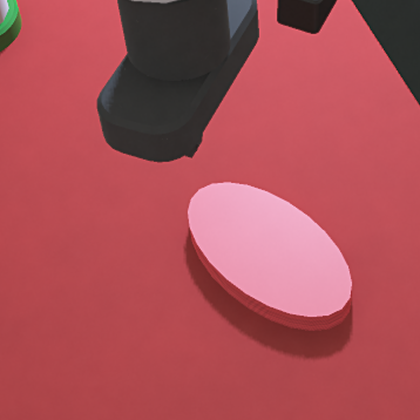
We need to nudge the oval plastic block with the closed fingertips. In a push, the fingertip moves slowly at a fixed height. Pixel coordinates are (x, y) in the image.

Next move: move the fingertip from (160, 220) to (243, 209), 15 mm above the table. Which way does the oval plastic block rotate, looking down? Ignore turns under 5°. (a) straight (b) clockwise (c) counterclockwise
b
